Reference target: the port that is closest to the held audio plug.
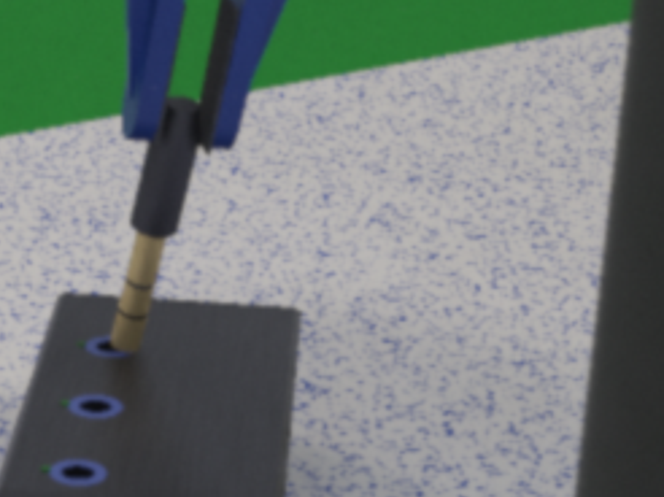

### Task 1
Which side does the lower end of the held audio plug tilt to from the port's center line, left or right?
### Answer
Left

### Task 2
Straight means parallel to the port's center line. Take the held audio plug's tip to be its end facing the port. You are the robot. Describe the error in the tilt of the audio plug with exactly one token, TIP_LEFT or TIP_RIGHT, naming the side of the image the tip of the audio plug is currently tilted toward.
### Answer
TIP_LEFT

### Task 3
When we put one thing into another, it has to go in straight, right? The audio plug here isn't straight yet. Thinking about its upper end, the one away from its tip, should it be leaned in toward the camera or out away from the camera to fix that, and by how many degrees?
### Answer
Out away from the camera, 11 degrees.

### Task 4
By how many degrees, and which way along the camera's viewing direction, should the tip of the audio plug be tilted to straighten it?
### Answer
11° toward the camera

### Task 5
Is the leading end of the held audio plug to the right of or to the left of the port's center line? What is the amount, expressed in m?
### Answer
0.003 m right

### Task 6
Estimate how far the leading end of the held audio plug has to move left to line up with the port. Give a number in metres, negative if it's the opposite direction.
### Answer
0.003
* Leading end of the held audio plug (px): (124, 347)
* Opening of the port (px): (111, 346)
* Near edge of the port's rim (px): (110, 353)
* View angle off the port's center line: 67 deg
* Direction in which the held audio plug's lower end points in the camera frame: [-0.11, 0.76, 0.64]

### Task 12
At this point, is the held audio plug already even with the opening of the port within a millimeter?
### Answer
Yes
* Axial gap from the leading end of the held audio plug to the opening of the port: 0.001 m
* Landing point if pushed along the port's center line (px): (124, 350)
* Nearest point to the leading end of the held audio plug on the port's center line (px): (111, 343)
